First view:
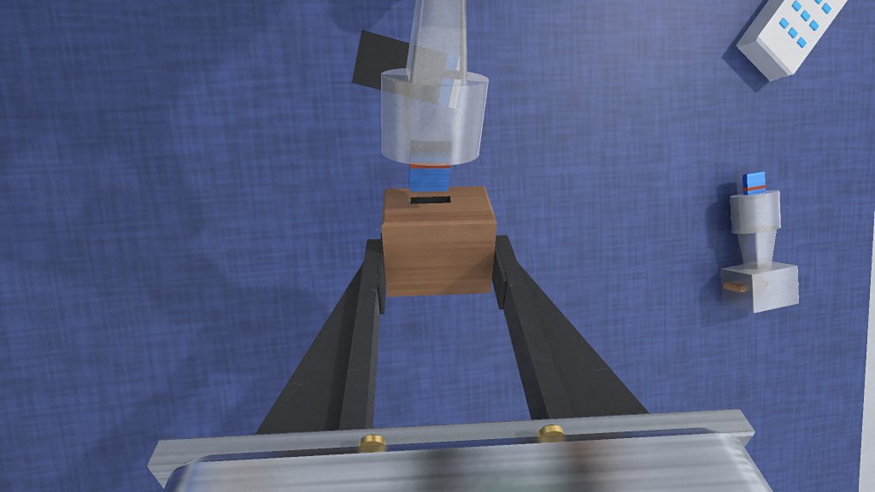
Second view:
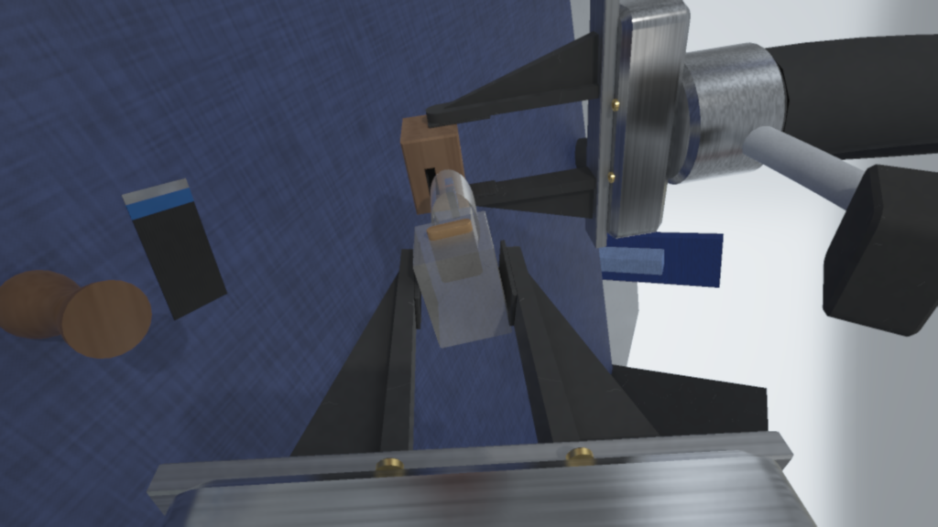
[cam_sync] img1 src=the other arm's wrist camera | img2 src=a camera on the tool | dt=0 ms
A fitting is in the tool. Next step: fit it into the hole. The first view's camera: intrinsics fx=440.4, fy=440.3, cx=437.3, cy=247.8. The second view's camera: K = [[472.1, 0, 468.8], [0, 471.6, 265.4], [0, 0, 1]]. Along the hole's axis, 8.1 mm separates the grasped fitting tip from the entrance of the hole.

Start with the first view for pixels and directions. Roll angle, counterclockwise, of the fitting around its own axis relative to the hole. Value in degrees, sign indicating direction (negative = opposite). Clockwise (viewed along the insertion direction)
+4
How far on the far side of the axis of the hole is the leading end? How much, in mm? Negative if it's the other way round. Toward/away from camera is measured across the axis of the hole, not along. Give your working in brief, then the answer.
The first view: leading end at (428, 189), hole at (430, 200)
The second view: leading end at (451, 190), hole at (432, 182)
Let g be the gap along the axis, d the offset away from the first view's camera, and s the offset to the right in the first view
s ≈ -0.7 mm
In the first view it looks 3.3 mm out along the axis: 0.88 g + 0.48 d = 3.3
In the second view it looks 8.1 mm across the axis (right is positive): -0.99 d - 0.12 s = 8.1
Solving: g = 8.2 mm, d = -8.1 mm
Final answer: -8.1
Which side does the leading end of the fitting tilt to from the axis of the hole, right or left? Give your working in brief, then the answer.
Leading end at (428, 189)
30 mm back along its center line: (434, 89)
If it were straight, that would be at (427, 88)
The difference has a component of 7.6 px right
At about 3.73 px/mm, that's 7.6 / 3.73 = 2.0 mm
Its back end leans asin(2.0 / 30) = 4° that way, so its leading end points left
Final answer: left
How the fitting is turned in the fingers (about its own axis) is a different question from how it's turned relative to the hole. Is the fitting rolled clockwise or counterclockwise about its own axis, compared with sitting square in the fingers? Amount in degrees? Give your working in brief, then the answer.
Across its leading end, its midline runs from (409, 189) to (446, 189)
Square in the fingers, that would run from (410, 187) to (446, 191)
So it's rolled about 13° counterclockwise
Final answer: 13 degrees counterclockwise
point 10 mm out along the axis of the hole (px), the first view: (430, 172)
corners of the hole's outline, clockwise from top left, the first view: (410, 197), (450, 196), (451, 202), (410, 203)
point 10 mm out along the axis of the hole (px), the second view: (432, 192)
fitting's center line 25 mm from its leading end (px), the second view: (454, 216)
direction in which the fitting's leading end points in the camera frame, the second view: [-0.08, -0.54, 0.84]
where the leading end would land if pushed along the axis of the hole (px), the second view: (450, 181)
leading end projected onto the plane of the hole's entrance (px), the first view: (428, 212)
